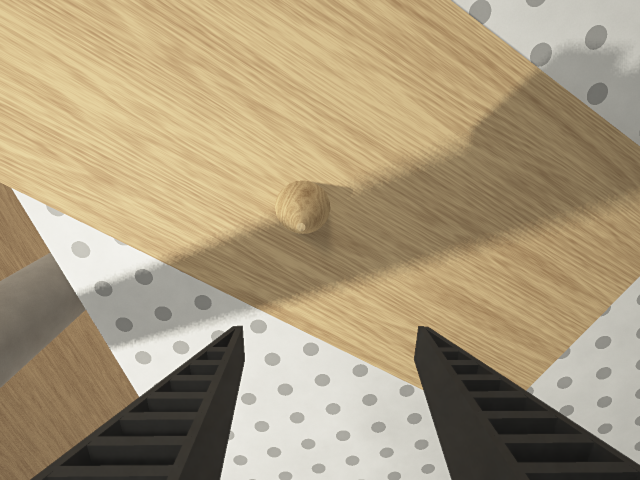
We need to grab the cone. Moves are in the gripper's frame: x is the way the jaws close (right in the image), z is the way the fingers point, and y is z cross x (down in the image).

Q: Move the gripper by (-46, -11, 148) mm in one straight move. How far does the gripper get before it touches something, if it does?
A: About 144 mm

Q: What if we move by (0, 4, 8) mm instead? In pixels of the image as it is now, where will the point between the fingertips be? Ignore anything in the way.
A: (328, 339)

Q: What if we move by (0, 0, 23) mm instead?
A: (328, 312)
